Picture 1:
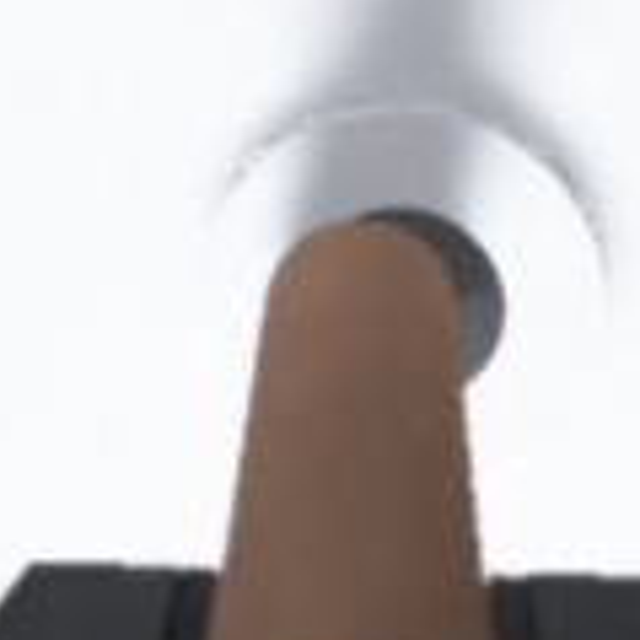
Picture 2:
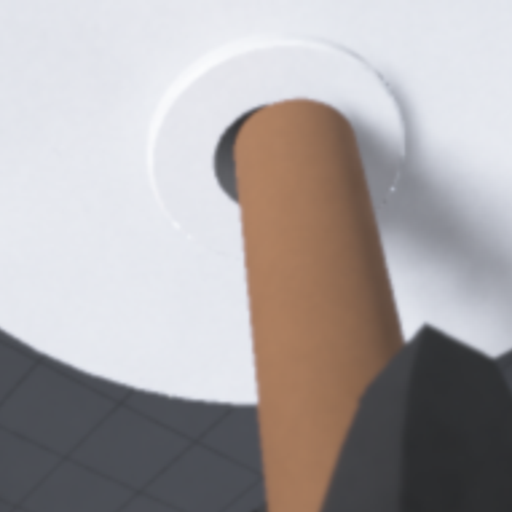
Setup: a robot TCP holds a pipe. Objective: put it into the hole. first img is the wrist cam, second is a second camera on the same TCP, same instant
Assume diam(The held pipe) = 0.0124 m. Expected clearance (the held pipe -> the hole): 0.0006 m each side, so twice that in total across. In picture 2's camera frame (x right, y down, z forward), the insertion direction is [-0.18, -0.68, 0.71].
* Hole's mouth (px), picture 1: (401, 308)
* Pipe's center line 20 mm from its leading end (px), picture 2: (318, 283)
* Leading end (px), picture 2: (295, 149)
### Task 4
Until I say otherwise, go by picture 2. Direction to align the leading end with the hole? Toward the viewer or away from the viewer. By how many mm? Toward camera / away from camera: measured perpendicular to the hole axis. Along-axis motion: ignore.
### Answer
1.8 mm away
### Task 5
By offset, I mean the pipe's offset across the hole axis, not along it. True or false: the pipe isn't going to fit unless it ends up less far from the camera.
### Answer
False
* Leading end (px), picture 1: (358, 312)
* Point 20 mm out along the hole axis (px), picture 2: (309, 277)
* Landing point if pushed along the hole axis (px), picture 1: (361, 303)
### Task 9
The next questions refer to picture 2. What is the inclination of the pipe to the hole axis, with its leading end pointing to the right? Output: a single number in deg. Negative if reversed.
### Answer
4
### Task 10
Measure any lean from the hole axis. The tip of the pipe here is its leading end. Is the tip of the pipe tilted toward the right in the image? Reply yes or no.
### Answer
yes
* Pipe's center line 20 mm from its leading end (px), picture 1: (356, 429)
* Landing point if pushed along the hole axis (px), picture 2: (293, 140)
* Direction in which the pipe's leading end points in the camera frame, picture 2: [-0.13, -0.74, 0.66]
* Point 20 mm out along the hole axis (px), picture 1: (374, 420)
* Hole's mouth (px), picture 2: (278, 159)
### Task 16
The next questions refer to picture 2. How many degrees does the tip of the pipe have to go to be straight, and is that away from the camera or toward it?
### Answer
3°, away from the camera
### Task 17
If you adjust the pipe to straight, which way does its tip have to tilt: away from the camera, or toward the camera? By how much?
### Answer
Away from the camera, 3 degrees
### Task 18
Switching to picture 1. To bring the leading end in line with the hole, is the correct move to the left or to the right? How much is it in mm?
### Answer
2.6 mm right
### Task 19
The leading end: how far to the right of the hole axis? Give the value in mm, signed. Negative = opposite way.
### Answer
-2.6
